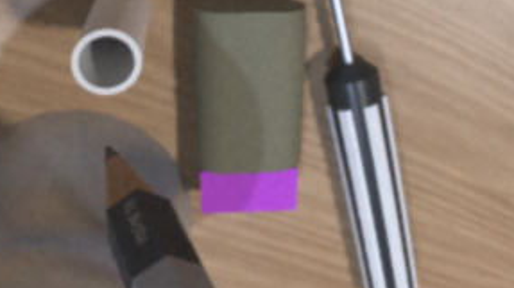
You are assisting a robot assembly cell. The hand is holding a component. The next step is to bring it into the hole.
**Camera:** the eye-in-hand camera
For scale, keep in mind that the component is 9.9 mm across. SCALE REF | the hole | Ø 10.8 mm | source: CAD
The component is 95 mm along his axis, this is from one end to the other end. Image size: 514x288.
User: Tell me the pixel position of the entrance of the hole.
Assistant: (106, 62)
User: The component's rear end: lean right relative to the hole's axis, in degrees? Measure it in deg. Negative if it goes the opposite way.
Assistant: 14.8
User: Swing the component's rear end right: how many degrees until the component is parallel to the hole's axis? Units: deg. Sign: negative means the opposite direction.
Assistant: -14.8
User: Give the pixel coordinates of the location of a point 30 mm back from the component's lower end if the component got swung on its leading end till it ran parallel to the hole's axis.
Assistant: (91, 248)
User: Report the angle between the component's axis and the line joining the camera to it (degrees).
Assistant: 28.5°
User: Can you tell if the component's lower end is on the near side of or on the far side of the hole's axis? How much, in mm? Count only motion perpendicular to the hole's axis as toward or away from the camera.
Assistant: Far side, 2.8 mm
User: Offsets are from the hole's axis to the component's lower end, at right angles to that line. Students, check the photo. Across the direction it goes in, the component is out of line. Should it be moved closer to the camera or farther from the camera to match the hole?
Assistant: Closer
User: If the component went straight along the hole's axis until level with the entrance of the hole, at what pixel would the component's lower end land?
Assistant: (121, 78)
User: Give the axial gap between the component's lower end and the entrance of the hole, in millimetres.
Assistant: 33.1 mm
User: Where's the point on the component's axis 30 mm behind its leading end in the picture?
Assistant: (152, 252)
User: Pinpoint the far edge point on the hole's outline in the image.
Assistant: (100, 88)
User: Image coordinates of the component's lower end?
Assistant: (108, 148)
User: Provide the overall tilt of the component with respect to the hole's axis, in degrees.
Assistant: 14.8°
